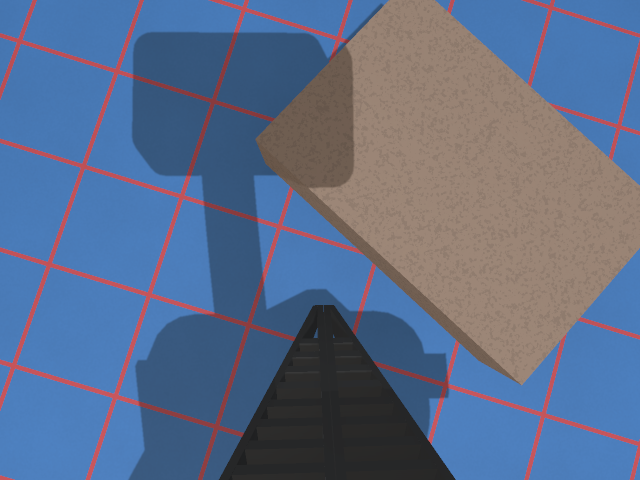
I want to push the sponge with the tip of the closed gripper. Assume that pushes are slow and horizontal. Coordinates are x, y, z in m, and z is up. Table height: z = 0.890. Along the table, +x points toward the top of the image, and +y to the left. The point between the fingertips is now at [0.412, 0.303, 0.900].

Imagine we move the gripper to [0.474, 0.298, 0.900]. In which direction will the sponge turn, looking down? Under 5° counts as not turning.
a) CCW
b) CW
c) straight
b

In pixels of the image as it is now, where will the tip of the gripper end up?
[340, 106]

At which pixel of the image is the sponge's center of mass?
[447, 185]

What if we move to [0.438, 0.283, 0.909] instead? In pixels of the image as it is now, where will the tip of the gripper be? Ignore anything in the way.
[398, 220]

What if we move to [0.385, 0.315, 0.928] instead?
[274, 454]

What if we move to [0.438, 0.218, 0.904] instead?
[615, 223]

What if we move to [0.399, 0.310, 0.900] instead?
[300, 358]
